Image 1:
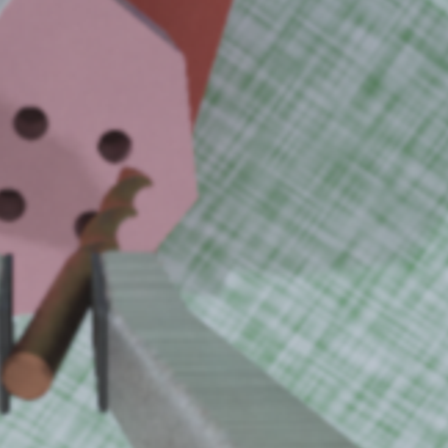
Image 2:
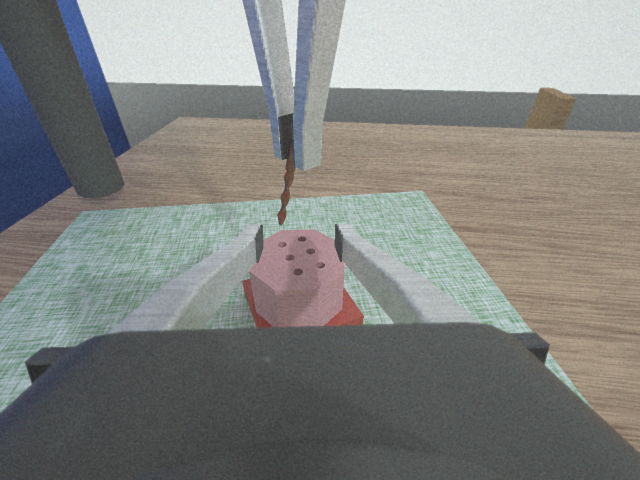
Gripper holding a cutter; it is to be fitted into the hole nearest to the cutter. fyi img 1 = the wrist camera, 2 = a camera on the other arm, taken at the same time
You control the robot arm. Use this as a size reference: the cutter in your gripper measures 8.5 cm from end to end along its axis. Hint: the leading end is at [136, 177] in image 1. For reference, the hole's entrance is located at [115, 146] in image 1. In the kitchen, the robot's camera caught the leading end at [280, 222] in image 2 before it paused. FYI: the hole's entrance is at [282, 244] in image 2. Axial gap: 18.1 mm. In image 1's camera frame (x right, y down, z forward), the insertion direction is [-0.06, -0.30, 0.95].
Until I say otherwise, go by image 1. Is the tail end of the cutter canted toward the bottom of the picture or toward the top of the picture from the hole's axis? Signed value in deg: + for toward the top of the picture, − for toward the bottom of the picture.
-5
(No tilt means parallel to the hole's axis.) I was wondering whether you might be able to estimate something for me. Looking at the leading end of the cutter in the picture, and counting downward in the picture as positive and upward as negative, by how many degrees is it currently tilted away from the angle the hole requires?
-5°
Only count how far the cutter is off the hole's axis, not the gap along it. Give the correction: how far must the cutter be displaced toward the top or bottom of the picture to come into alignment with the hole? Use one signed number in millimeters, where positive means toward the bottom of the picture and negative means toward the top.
-2 mm
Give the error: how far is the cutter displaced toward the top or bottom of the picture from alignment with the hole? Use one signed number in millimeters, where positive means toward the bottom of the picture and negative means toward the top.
+2 mm
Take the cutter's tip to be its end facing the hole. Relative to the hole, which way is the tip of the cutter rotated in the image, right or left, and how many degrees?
Right, 13 degrees
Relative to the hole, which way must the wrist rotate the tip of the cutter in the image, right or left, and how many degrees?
Left, 13 degrees
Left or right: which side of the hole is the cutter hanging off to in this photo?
right
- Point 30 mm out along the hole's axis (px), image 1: [123, 179]
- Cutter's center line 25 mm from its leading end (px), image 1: [111, 222]
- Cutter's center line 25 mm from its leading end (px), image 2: [285, 196]
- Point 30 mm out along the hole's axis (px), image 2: [279, 212]
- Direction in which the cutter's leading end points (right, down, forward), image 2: [-0.22, 0.71, 0.67]
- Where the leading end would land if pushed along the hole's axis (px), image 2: [282, 241]
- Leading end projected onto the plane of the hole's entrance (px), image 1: [131, 157]
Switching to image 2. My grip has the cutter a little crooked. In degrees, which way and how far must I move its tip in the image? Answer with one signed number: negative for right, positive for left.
-12°
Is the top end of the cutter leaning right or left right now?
Right
